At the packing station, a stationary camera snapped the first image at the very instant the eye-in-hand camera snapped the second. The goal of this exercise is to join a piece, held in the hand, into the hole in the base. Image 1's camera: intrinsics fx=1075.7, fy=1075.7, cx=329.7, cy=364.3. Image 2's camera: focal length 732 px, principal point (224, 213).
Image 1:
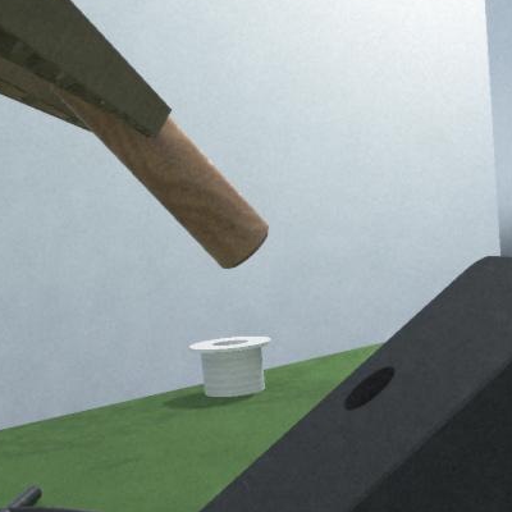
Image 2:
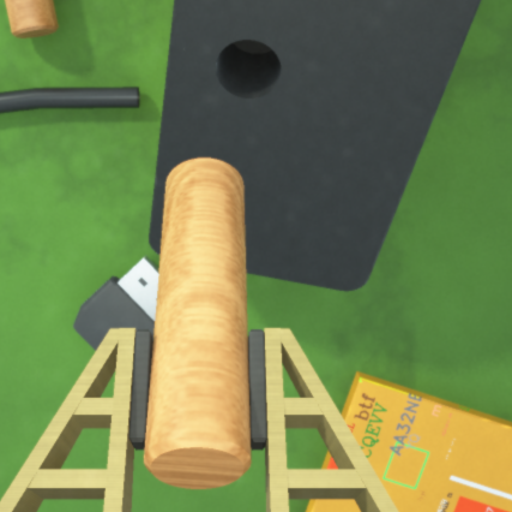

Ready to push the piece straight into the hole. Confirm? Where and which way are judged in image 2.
Not yet. Swing the piece's tail end 7° to the left and 4° nearer to the camera, pivoting on its leading end. Shift the piece 4 mm to the right. Then guide it straight in.
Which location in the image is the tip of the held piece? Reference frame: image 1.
(247, 248)
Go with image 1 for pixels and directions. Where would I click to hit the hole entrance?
(369, 388)
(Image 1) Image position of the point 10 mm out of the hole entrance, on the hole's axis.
(340, 354)
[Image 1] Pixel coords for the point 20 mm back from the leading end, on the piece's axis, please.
(182, 178)
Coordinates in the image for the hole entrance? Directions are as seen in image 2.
(248, 70)
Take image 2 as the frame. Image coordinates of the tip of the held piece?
(204, 183)
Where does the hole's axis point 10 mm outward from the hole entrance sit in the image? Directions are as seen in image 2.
(243, 94)
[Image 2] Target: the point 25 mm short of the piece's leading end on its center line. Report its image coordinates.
(201, 301)
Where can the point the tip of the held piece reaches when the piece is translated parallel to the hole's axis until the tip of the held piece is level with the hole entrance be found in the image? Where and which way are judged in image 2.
(229, 68)
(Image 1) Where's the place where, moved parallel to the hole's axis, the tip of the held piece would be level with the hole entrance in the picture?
(362, 386)
